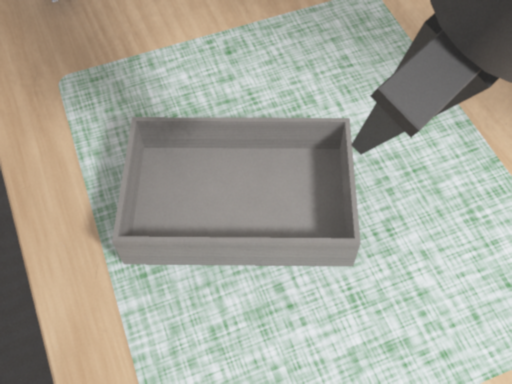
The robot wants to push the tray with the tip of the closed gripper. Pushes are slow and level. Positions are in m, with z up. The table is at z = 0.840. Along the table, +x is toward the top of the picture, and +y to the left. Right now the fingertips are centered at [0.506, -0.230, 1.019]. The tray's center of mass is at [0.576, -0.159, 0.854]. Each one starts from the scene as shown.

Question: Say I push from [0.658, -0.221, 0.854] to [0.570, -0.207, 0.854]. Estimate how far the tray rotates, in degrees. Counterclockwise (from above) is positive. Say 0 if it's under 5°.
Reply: -33

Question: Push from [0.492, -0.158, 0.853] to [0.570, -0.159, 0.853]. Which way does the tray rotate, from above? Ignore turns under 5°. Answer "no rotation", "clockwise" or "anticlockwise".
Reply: no rotation

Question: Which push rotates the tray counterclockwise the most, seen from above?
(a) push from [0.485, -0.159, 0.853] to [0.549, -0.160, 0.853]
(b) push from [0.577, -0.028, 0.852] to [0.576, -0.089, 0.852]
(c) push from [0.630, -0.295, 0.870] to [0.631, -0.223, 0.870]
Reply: (c)

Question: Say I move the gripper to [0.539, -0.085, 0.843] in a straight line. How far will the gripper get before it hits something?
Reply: About 0.190 m
